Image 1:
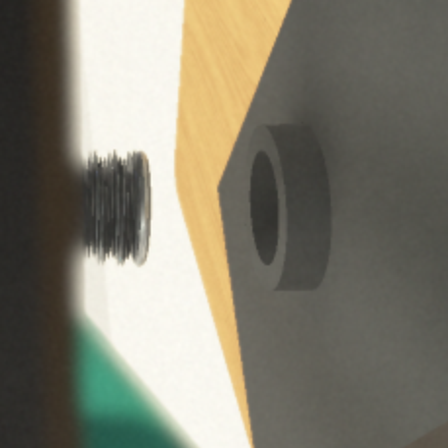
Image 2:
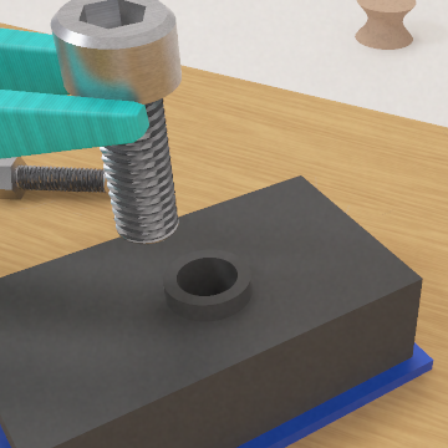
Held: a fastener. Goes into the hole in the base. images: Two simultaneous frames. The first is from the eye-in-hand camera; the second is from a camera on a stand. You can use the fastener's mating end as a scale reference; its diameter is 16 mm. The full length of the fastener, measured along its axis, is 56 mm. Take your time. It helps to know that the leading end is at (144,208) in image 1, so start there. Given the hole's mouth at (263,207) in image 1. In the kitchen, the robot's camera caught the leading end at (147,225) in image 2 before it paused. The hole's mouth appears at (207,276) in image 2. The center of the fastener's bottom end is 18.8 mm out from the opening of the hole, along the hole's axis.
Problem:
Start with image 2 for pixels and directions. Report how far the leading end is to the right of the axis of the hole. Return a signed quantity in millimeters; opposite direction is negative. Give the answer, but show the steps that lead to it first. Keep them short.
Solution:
Leading end at (147,225), hole at (207,276)
Gap along the axis ≈ 18.8 mm
Pushed straight in, it lands at (157,282)
Its miss has a component of 50.0 px to the left
Scale that way ≈ 3.76 px/mm
Offset = 50.0 / 3.76 = 13.3 mm
Final answer: -13.3
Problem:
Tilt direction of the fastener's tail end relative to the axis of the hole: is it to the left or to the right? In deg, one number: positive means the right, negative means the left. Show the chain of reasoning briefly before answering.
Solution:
Leading end at (147,225)
50 mm back along its center line: (117,39)
If it were straight, that would be at (114,33)
The difference has a component of 2.0 px to the right
At about 4.95 px/mm, that's 2.0 / 4.95 = 0.4 mm
Its tail end leans asin(0.4 / 50) = 0° that way
Final answer: 0
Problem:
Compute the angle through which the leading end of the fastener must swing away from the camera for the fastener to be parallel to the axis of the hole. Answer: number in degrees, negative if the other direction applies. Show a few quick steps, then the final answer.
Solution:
If it were straight, the fastener would be seen about 55° from end-on
It's seen about 51° from end-on
Its tail end leans 55 - 51 = 4° nearer to the camera, so its leading end points further from the camera
Final answer: -4
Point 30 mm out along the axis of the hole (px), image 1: (55,213)
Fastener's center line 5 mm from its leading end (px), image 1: (106,207)
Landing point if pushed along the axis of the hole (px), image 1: (288,204)
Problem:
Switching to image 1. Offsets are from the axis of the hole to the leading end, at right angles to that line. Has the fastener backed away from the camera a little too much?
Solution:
No
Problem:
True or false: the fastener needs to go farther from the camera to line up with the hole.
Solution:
True
